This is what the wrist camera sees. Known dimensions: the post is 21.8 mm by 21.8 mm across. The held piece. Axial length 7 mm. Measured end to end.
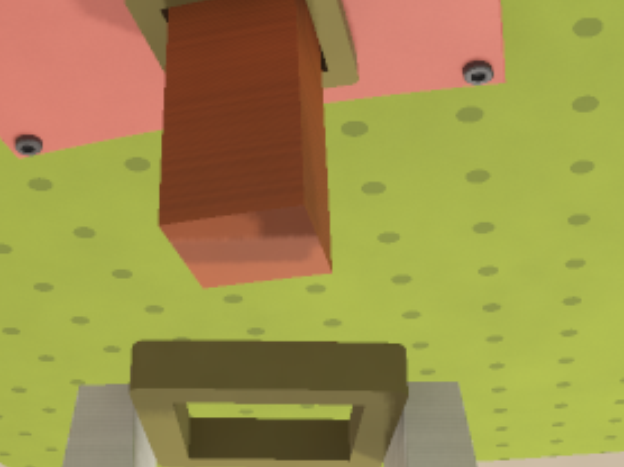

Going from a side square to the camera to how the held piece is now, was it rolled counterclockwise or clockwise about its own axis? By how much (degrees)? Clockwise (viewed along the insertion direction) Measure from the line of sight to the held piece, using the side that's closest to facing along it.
Counterclockwise, 0.4 degrees
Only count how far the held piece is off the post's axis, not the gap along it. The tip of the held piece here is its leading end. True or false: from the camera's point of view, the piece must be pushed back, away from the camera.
True
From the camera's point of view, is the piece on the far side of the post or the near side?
The near side
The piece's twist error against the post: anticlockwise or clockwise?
The twist error is clockwise.
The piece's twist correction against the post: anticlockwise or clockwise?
The twist correction is anticlockwise.
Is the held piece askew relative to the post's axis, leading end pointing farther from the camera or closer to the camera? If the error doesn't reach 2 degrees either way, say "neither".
neither
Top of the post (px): (249, 250)
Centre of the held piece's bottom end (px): (269, 389)
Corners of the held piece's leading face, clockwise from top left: (130, 339), (408, 342), (378, 430), (161, 427)
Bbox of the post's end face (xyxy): [158, 205, 332, 288]
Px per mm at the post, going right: 6.5
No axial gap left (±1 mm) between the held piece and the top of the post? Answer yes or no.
No
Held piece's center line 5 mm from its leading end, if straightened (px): (269, 423)
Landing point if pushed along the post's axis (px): (267, 234)
